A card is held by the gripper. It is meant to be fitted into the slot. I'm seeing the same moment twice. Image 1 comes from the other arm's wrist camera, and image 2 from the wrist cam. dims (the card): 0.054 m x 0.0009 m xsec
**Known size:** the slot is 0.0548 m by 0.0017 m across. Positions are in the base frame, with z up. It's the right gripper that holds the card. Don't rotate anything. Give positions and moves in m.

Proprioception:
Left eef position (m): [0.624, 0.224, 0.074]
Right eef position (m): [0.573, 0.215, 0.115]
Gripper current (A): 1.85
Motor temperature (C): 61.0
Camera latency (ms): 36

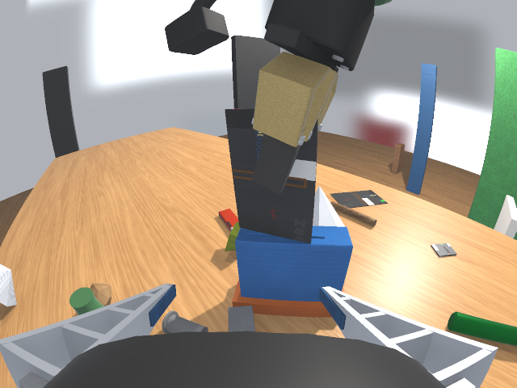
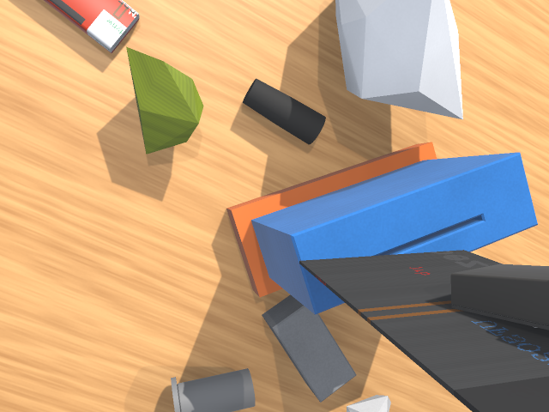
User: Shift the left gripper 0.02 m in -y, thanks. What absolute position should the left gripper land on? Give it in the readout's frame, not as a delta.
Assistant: [0.624, 0.204, 0.074]
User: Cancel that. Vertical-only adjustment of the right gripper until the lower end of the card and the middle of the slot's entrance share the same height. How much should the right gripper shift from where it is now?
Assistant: [0.000, 0.000, 0.000]
